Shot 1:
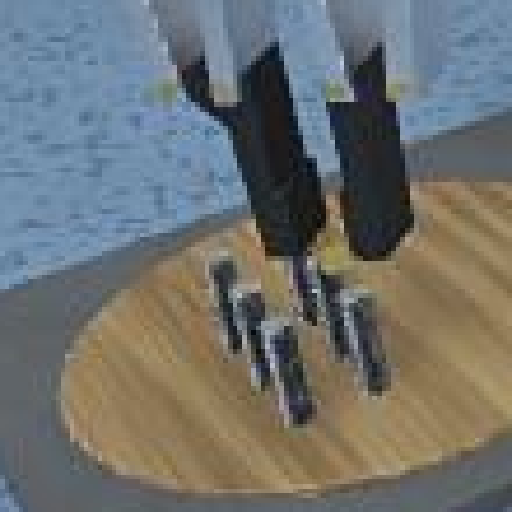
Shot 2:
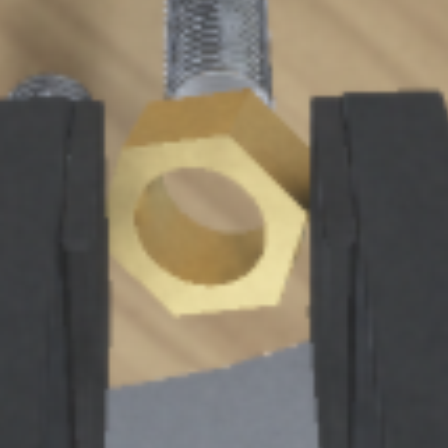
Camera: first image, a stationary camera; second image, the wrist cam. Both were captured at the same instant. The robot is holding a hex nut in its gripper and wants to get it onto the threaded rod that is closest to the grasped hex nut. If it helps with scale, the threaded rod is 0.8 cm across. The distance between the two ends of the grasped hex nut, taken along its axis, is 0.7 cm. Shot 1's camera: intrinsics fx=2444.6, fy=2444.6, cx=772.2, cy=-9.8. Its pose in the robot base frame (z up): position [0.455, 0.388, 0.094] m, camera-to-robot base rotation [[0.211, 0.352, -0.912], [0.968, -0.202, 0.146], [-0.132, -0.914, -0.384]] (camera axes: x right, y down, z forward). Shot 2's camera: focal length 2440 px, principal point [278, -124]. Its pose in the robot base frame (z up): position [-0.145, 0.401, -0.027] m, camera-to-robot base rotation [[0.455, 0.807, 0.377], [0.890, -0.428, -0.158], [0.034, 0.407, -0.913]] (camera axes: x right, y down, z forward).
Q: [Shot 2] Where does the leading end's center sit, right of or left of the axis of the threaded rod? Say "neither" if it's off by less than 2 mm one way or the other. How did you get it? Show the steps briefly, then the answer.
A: Leading end at [225, 175], threaded rod at [219, 119]
Gap along the axis ≈ 8.8 mm
Pushed straight on, it lands at [223, 112]
Its miss has a component of 4.0 px right
Scale that way ≈ 13.99 px/mm
Offset = 4.0 / 13.99 = 0.3 mm
Answer: neither
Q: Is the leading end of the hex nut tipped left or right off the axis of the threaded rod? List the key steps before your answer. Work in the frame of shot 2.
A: Leading end at [225, 175]
10 mm back along its center line: [187, 252]
If it were straight, that would be at [227, 256]
The difference has a component of 39.4 px left
At about 15.52 px/mm, that's 39.4 / 15.52 = 2.5 mm
Its tail end leans asin(2.5 / 10) = 14° that way, so its leading end points right
Answer: Right
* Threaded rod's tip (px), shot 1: [354, 292]
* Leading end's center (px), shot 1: [348, 259]
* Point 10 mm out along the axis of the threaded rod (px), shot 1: [345, 255]
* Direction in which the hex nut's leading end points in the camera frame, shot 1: [0.37, 0.88, 0.29]
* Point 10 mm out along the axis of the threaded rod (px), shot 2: [221, 192]
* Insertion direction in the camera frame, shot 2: [-0.03, -0.41, 0.91]
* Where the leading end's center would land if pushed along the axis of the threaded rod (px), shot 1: [356, 291]
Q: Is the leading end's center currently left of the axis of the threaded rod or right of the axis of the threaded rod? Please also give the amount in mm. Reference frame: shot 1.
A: Right, 0.5 mm
